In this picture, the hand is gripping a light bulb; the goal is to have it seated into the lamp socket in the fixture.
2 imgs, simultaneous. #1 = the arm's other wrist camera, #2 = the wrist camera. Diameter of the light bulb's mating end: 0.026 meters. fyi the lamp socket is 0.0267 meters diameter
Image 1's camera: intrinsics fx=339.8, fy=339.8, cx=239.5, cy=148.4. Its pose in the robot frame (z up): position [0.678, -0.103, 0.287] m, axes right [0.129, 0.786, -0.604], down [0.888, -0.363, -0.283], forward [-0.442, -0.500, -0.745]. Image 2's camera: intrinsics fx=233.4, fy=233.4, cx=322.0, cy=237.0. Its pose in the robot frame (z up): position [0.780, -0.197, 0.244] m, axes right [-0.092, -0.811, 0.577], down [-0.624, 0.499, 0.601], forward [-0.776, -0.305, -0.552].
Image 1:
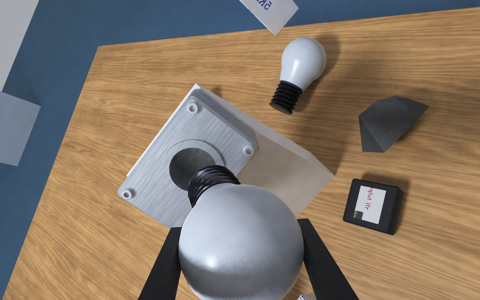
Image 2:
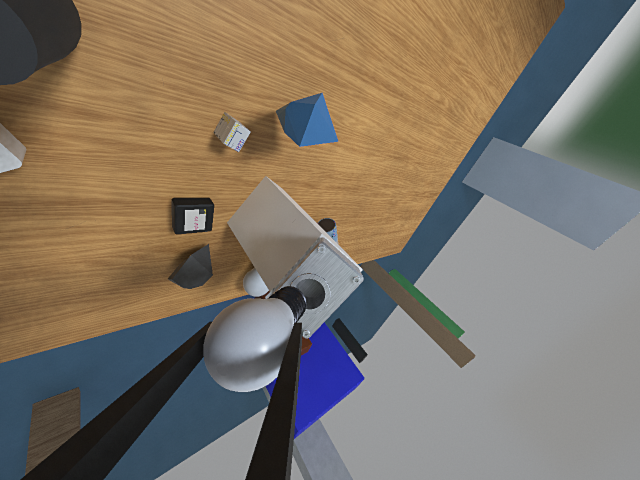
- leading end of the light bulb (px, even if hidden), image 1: (212, 187)
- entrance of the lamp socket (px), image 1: (193, 170)
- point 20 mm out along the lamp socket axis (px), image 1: (189, 184)
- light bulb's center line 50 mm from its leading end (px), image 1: (238, 240)
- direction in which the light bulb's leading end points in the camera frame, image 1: [-0.26, -0.28, 0.92]
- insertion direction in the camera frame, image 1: [-0.03, -0.30, 0.95]
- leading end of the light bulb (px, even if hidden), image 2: (291, 301)
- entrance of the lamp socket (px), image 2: (309, 294)
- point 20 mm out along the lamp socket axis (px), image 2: (307, 303)
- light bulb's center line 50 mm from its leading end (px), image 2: (254, 337)
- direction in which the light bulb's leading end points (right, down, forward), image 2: [0.26, -0.12, 0.96]
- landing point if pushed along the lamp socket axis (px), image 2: (295, 291)
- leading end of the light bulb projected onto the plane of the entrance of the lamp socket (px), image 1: (214, 172)

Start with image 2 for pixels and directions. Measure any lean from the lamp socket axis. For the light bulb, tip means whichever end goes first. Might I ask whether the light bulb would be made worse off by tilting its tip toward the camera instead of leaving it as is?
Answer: Yes

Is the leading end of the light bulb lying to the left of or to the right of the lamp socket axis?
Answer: left

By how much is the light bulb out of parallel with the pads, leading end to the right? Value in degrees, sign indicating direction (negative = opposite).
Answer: +13
